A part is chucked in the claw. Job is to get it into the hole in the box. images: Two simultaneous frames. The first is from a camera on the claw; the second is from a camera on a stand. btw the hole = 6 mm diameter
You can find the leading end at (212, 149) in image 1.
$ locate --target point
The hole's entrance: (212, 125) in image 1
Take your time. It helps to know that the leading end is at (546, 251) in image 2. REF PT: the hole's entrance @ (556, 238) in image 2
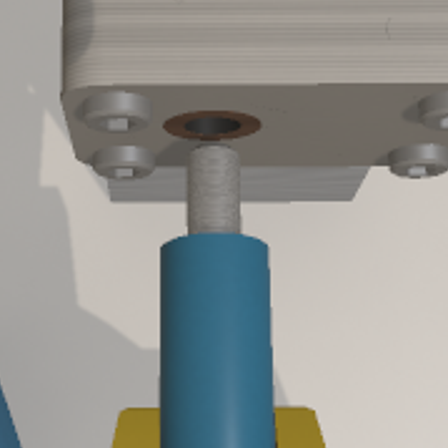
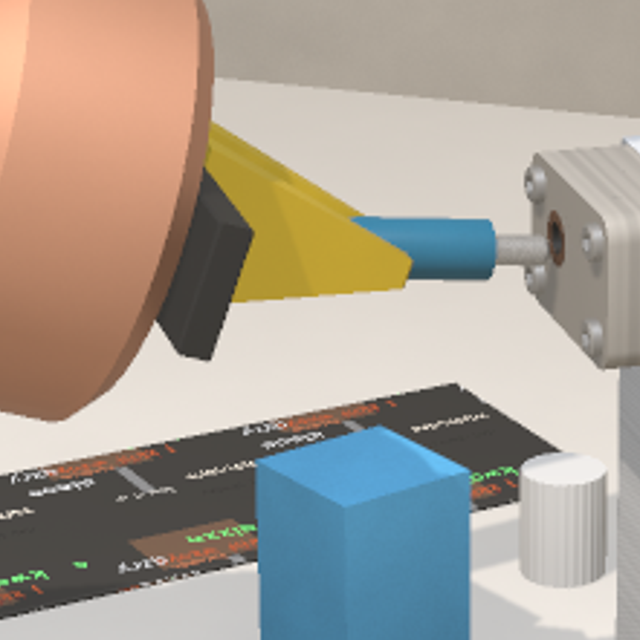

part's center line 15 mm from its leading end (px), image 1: (215, 288)
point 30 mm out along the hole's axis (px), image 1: (217, 423)
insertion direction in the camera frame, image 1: [-0.01, -0.96, 0.28]
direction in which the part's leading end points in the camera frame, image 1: [0.00, -0.92, 0.39]
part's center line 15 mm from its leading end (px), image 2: (465, 249)
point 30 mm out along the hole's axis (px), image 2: (392, 254)
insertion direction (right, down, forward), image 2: [0.90, -0.11, 0.42]
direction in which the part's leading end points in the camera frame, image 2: [0.89, 0.00, 0.45]
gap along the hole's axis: 0.0019 m
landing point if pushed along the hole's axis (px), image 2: (556, 250)
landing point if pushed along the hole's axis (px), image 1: (212, 131)
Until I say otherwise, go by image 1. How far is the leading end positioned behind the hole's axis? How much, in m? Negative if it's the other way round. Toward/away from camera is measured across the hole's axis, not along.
0.0021
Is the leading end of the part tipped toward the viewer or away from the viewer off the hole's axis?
away
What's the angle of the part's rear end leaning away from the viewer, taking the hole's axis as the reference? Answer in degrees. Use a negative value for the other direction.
-6
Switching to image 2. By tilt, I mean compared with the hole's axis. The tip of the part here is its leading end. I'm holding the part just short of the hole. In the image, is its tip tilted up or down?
Down
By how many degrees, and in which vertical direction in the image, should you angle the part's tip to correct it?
6° up
